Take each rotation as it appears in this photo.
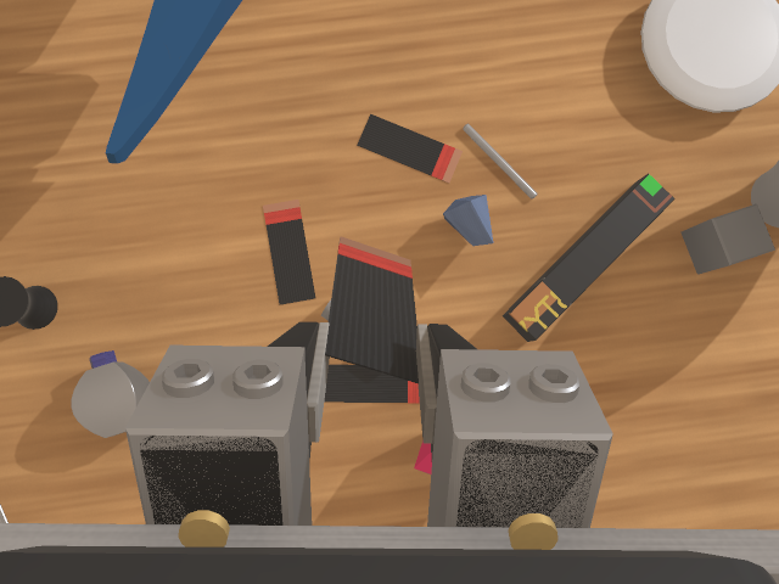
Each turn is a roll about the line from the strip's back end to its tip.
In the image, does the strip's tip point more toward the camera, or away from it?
away
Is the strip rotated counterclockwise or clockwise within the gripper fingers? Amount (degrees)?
clockwise, 19°
